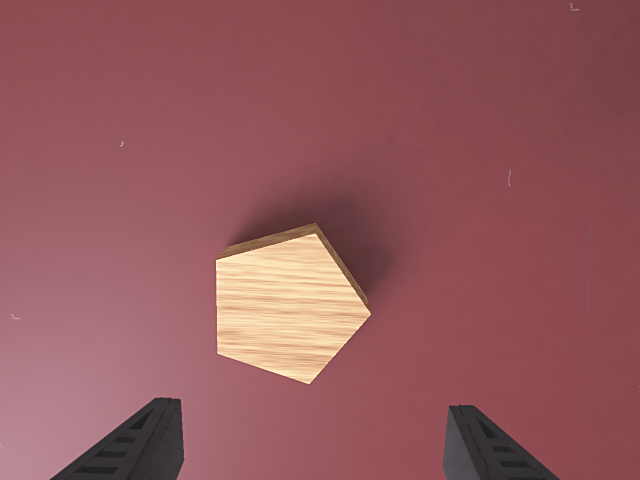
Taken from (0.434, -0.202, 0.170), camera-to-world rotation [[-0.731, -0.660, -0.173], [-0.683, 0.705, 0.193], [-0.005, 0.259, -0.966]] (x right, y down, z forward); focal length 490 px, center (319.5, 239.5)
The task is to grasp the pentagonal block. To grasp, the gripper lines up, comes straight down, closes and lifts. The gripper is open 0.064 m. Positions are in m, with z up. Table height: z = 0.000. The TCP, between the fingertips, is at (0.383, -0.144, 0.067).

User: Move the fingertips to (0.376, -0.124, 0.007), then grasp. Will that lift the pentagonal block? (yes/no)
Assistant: no

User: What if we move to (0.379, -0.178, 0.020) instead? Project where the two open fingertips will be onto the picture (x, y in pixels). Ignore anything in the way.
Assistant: (297, 280) and (494, 285)
